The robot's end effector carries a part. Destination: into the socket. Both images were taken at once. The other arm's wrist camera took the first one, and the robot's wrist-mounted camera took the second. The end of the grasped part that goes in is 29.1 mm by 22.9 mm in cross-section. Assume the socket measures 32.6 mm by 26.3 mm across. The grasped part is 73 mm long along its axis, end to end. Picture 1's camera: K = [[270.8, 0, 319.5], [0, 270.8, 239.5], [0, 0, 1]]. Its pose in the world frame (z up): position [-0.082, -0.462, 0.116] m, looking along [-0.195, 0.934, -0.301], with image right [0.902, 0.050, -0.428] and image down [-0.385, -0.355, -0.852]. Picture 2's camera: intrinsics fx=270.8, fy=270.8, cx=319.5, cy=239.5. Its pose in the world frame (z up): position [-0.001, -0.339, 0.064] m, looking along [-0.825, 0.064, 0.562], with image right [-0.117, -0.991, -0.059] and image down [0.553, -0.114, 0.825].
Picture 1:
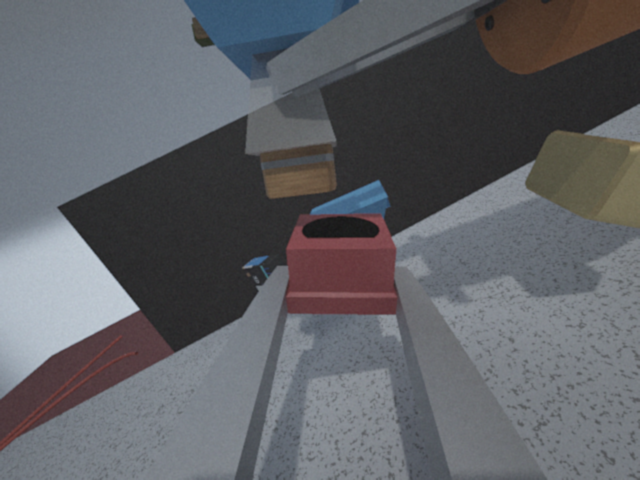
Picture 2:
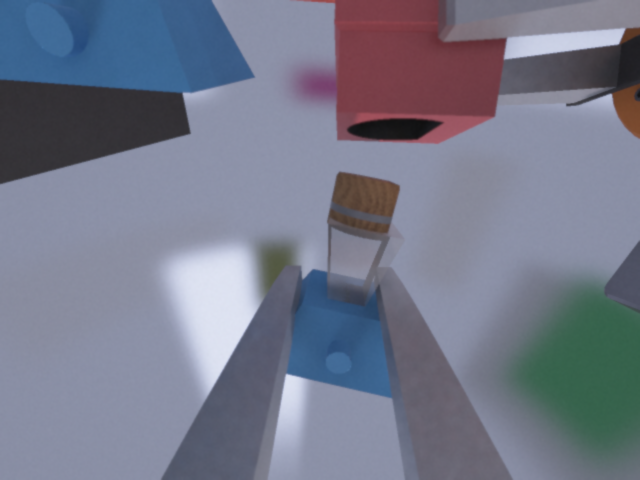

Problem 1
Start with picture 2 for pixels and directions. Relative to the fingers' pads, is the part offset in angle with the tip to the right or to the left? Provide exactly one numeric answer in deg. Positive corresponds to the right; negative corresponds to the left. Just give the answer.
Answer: 11
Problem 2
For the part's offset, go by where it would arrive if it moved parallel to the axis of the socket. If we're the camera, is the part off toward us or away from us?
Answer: away from us
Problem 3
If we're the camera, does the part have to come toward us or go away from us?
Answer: toward us
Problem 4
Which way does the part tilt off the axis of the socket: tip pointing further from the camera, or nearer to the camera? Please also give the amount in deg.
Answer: nearer, 5°
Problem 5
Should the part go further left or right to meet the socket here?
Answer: right
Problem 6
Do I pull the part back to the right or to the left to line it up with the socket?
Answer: right
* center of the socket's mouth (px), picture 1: (340, 228)
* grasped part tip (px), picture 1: (302, 193)
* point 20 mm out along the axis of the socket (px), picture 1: (340, 181)
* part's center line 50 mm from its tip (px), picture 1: (282, 57)
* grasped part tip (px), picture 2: (374, 178)
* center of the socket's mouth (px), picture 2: (397, 131)
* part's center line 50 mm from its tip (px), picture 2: (346, 292)
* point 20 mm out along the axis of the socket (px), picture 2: (391, 194)
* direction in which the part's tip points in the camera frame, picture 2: [0.19, -0.94, -0.29]
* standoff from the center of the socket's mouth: 14 mm
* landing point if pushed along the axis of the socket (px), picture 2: (377, 139)
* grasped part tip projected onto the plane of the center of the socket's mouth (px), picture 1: (304, 225)
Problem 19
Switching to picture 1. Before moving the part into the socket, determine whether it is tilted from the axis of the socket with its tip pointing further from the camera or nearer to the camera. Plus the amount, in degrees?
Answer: nearer, 9°
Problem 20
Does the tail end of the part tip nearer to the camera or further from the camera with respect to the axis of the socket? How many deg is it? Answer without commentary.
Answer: further, 9°
